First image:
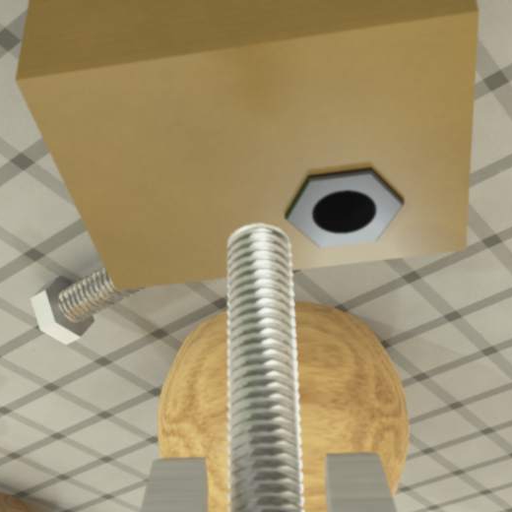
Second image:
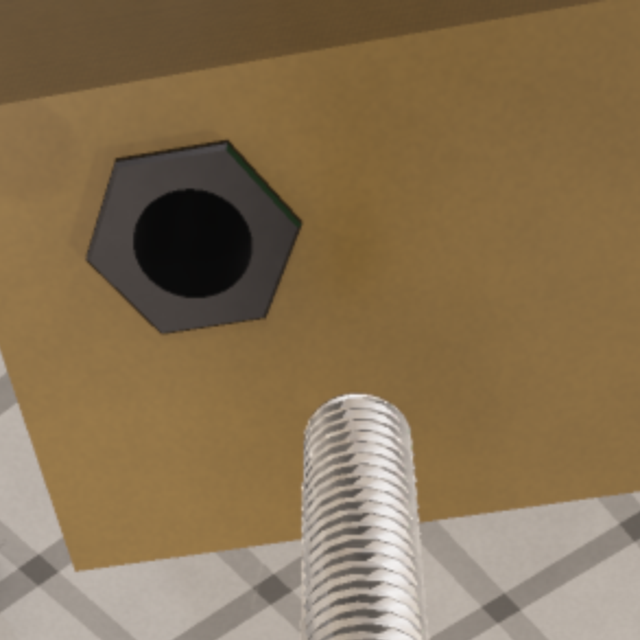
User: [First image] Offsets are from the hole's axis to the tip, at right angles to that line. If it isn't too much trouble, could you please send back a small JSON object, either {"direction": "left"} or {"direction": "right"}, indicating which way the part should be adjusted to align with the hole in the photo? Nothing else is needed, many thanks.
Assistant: {"direction": "right"}

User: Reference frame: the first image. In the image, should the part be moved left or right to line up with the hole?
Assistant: Right

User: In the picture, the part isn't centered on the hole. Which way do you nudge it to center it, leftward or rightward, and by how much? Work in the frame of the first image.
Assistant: Rightward, 14.1 mm

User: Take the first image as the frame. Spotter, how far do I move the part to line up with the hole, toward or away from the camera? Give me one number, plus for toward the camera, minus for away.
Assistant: -12.5 mm
